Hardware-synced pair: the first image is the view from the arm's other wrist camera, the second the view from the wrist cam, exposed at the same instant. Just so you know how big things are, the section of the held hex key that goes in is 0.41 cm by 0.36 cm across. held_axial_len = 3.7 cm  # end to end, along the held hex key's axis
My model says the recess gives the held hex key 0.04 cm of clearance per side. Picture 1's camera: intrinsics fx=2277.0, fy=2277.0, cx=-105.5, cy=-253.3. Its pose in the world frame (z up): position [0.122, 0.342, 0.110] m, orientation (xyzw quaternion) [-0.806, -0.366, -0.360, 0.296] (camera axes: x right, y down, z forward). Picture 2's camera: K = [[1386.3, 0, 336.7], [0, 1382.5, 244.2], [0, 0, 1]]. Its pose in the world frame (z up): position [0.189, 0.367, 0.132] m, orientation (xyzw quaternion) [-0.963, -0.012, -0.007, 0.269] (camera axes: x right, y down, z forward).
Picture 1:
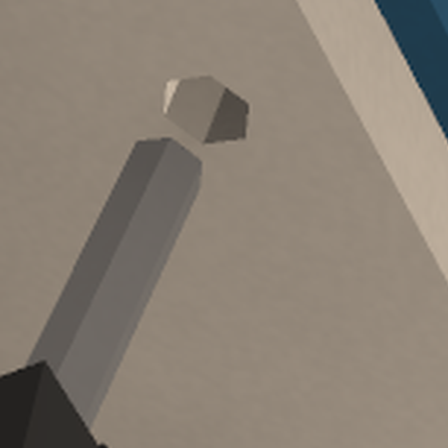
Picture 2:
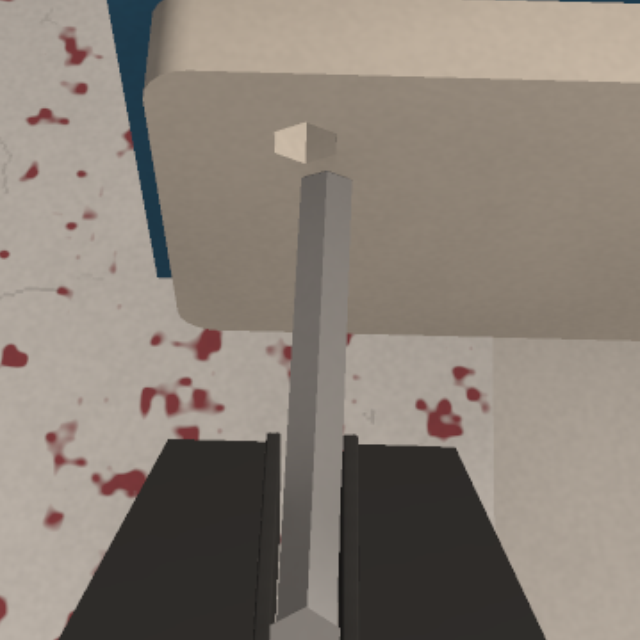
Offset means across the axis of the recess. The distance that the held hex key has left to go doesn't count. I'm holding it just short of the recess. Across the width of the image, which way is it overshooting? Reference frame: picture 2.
To the right.
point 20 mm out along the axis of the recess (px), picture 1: (83, 411)
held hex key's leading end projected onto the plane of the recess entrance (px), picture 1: (179, 137)
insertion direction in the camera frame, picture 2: [0.02, -0.86, 0.52]
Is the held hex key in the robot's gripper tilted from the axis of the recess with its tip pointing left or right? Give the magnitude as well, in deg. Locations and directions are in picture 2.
right, 1 degree
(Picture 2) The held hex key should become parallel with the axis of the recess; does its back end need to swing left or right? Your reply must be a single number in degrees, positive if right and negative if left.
1
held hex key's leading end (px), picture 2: (326, 183)
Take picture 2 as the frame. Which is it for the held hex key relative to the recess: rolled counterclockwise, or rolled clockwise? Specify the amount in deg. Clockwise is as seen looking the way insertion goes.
0 degrees
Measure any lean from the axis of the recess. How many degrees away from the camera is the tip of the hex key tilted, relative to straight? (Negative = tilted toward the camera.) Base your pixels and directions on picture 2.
-2°
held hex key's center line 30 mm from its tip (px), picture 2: (307, 606)
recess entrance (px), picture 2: (305, 143)
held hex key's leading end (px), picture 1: (169, 161)
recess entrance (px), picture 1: (206, 110)
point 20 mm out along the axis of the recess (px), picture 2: (295, 404)
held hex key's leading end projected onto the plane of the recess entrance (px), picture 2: (327, 162)
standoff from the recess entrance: 1.8 mm
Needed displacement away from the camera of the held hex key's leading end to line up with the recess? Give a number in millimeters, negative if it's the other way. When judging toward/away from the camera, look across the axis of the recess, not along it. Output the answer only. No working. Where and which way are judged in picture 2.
-2.3
